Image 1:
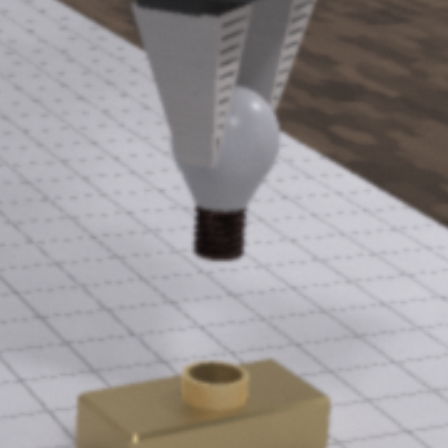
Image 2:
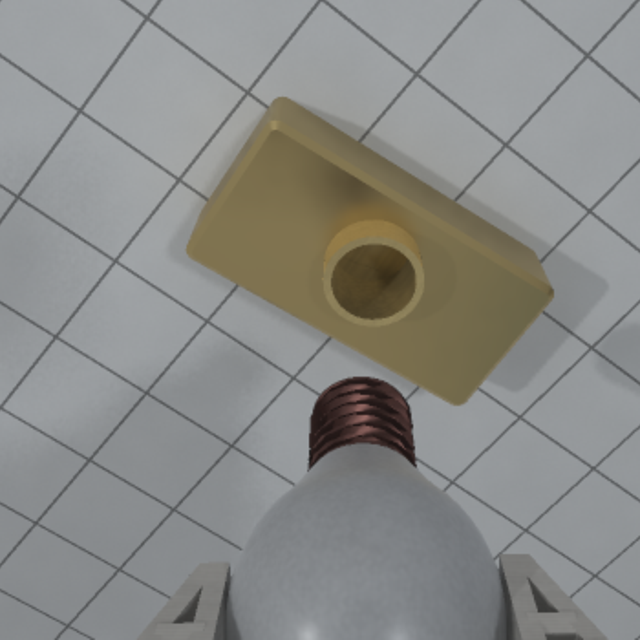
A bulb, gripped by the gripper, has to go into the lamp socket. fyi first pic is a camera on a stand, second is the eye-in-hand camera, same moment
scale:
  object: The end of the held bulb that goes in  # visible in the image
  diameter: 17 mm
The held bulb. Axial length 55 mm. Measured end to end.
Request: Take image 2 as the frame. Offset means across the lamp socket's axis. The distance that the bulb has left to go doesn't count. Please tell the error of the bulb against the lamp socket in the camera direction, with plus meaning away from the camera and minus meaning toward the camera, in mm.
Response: +3.0 mm
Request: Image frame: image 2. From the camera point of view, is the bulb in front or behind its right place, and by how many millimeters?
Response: Behind, 3.0 mm
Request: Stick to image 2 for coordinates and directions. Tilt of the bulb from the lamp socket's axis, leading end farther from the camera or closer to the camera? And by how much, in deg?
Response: 0°
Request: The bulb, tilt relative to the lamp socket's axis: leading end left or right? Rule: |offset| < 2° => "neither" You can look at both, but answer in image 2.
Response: neither
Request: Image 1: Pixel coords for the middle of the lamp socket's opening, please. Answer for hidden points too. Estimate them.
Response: (215,373)
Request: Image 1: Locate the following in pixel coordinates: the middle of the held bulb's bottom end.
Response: (218,253)
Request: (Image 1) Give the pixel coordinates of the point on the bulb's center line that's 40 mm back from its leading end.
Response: (225,131)
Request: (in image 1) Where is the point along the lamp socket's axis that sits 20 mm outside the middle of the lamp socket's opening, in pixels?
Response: (219,315)
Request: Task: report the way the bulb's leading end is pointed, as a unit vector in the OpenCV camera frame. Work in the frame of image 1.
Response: [-0.07, 0.94, 0.34]
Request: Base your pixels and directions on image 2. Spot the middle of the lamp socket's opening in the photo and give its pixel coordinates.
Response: (373,282)
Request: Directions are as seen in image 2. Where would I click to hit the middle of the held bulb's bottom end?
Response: (360,416)
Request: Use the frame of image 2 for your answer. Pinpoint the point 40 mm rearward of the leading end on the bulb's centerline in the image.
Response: (366,630)
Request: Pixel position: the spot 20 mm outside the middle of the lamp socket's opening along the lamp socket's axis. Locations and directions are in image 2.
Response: (377,334)
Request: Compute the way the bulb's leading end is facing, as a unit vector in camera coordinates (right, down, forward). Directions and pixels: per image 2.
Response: [-0.01, -0.34, 0.94]
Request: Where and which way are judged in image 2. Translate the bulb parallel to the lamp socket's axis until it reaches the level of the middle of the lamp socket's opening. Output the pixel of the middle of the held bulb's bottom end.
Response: (357,295)
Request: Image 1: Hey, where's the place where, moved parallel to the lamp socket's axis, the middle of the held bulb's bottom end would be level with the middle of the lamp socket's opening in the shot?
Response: (211,367)
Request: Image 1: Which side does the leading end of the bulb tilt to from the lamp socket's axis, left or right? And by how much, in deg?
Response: 0°
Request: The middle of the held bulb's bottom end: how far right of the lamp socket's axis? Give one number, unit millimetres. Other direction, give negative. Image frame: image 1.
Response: -1.5
